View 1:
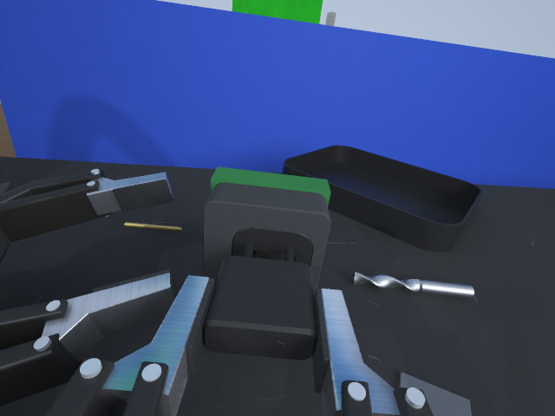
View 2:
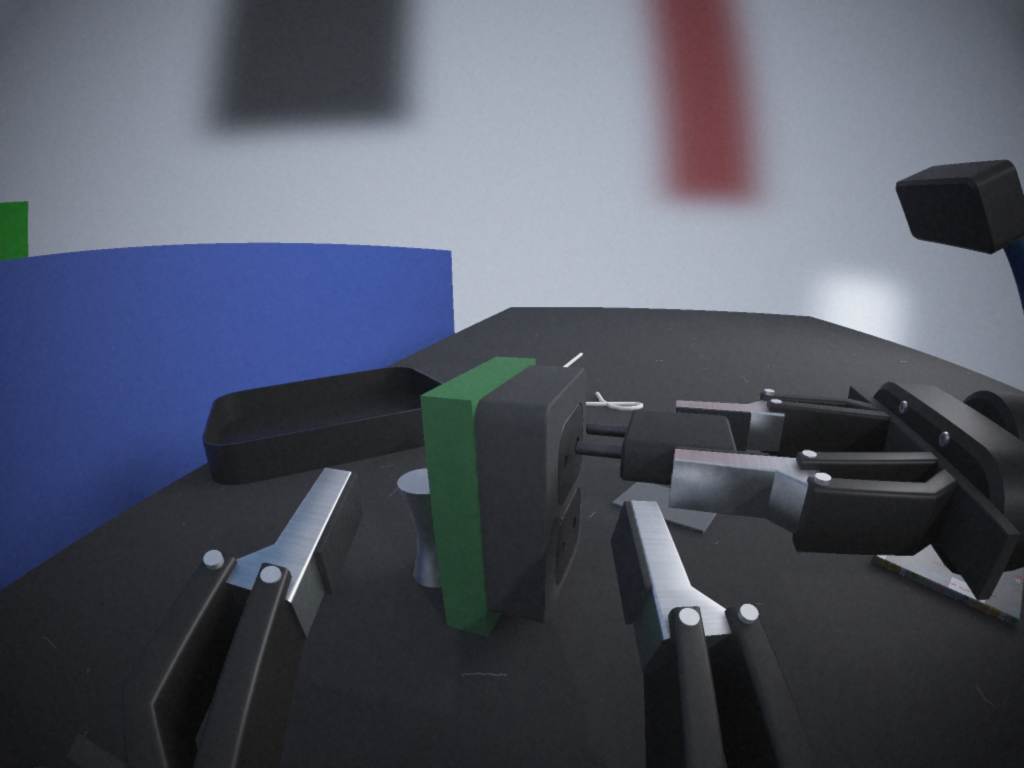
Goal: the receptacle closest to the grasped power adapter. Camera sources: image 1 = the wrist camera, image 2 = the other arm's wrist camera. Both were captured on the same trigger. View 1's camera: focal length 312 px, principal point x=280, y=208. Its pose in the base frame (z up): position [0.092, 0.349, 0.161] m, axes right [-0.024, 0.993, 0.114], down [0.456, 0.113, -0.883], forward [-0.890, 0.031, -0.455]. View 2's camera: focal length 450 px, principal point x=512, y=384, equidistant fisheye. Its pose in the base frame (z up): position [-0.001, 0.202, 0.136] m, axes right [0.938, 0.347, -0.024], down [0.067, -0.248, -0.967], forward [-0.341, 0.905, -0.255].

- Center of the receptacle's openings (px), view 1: x=271, y=256
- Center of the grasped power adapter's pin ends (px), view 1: x=269, y=249
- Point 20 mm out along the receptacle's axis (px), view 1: x=269, y=283
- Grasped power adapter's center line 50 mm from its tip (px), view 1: x=259, y=335
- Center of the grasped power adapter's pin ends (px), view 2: x=581, y=437
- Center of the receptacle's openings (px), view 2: x=571, y=452
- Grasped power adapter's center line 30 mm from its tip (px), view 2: x=665, y=445
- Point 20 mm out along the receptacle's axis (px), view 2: x=625, y=458
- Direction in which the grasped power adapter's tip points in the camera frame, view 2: [-0.94, -0.07, 0.34]
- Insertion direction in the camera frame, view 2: [-0.94, -0.07, 0.34]
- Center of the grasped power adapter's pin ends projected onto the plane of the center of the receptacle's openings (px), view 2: x=571, y=436
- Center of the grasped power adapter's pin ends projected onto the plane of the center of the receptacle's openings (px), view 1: x=269, y=244
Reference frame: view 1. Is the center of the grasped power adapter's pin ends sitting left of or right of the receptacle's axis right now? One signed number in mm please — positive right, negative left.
-1.6
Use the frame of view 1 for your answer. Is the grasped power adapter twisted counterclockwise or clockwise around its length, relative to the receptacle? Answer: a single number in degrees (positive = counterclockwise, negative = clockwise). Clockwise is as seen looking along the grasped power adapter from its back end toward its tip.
+1
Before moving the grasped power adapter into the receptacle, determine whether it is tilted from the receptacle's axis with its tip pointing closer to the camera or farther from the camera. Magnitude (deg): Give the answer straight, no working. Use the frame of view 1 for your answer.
0°
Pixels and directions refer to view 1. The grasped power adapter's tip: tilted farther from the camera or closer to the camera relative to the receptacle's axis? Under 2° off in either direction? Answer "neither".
neither
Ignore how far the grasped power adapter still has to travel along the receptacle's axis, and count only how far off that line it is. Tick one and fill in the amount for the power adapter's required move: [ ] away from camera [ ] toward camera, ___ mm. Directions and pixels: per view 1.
Away from camera, 7.2 mm
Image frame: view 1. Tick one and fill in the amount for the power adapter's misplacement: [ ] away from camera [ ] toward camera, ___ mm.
Toward camera, 7.2 mm
